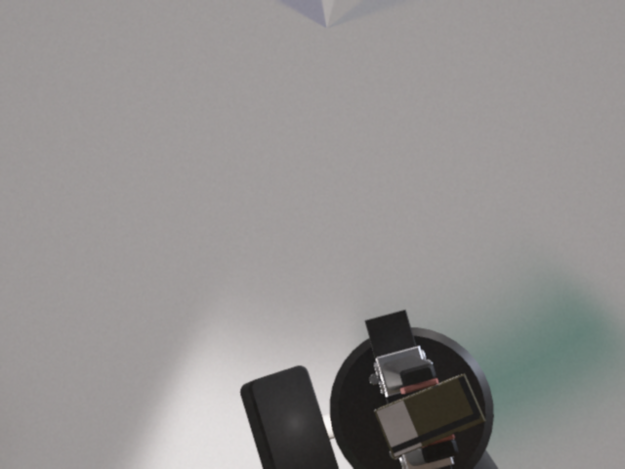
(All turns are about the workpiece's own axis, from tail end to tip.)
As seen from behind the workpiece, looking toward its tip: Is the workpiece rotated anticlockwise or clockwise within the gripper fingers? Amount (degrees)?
clockwise, 7°
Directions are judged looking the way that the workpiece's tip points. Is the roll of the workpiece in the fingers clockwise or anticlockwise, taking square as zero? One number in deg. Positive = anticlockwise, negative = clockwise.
-7
